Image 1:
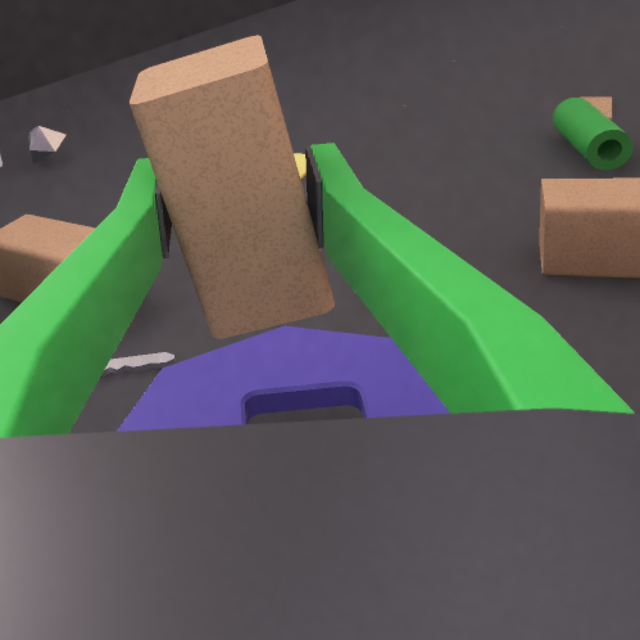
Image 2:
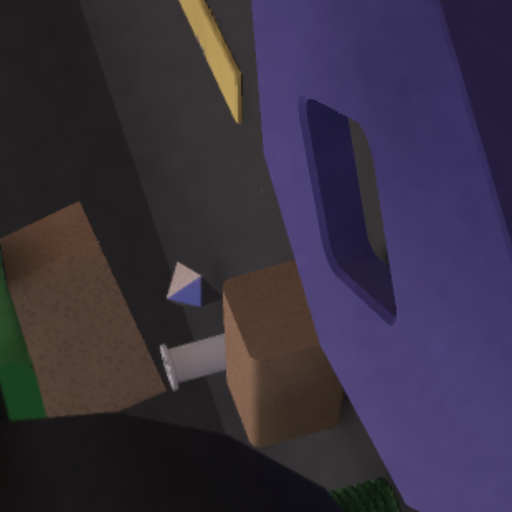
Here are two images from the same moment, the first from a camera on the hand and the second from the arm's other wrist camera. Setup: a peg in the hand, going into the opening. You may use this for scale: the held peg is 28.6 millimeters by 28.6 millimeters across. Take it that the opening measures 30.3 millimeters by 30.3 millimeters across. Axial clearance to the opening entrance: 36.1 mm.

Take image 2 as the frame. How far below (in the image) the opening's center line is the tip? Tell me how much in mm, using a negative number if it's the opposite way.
3.3

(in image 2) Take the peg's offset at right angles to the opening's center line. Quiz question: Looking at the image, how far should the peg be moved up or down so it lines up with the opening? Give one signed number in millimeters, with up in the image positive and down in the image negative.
+3.3 mm

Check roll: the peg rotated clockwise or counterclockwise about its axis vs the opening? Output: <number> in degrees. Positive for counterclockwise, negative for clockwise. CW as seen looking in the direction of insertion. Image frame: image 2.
0

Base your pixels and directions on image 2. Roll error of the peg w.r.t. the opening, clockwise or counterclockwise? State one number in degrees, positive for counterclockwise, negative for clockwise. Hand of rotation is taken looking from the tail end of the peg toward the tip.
0

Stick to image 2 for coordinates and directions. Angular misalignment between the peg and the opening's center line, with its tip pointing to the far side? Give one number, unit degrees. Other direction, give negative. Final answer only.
-3

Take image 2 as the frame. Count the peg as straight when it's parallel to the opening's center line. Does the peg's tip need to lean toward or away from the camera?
It needs to lean away from the camera.

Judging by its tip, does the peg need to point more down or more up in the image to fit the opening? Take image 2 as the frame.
down

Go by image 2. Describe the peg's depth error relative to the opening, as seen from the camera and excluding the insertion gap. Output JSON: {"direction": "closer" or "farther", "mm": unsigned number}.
{"direction": "farther", "mm": 6.2}

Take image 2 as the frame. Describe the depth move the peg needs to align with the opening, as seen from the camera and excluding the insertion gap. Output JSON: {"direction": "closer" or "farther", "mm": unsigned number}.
{"direction": "closer", "mm": 6.2}
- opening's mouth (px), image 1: [306, 425]
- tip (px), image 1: [268, 293]
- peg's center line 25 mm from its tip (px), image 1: [239, 200]
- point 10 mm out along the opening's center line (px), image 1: [303, 392]
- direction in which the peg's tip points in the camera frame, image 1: [0.31, 0.88, 0.37]
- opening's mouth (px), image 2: [344, 205]
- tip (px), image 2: [121, 292]
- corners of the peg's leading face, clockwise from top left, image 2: [77, 196], [139, 330], [169, 397], [99, 245]
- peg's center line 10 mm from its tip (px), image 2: [66, 317]
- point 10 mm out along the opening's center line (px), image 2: [280, 224]
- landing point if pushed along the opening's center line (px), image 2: [339, 228]
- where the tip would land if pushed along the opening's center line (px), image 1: [283, 415]

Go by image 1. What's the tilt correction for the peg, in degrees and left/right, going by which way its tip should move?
9° left

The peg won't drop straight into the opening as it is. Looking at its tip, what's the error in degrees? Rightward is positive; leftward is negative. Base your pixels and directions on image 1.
+9°

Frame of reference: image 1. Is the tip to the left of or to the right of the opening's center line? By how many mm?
5.4 mm left

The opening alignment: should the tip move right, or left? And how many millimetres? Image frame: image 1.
5.4 mm right
